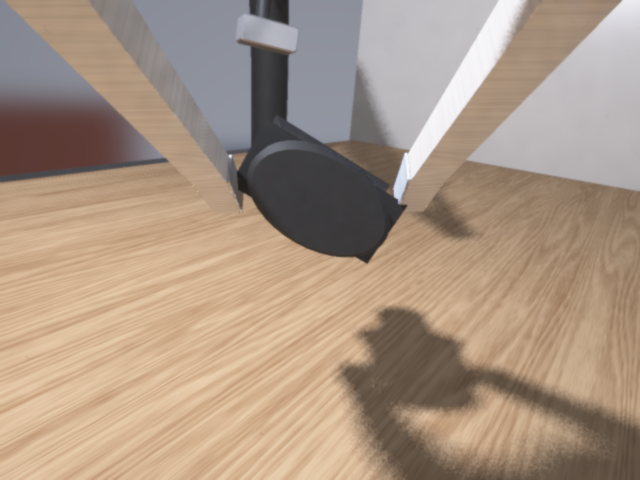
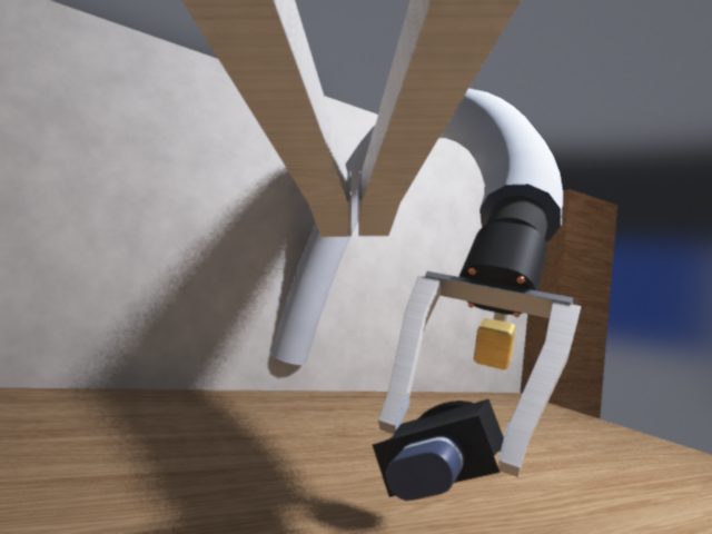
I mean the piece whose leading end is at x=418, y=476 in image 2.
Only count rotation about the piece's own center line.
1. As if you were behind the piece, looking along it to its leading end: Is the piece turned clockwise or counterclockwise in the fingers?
clockwise
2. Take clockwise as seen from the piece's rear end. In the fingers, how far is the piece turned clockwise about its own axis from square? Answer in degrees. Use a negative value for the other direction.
31.8
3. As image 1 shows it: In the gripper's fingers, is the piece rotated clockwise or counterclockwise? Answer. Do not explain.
clockwise
